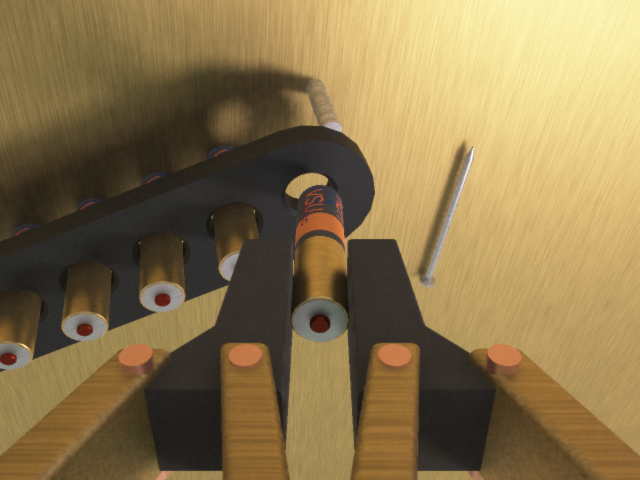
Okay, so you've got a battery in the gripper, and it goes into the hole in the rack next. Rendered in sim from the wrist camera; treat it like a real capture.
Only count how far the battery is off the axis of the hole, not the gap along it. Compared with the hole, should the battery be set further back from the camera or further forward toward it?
Further back

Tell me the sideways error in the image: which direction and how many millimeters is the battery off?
Right, 1.7 mm

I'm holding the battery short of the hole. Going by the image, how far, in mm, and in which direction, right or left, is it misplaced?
1.7 mm, right

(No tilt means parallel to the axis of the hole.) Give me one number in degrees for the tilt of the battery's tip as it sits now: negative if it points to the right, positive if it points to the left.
-8°

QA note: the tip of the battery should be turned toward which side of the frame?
Left

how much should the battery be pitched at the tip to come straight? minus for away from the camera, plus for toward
+13°

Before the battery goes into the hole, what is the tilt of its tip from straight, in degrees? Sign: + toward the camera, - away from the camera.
-13°
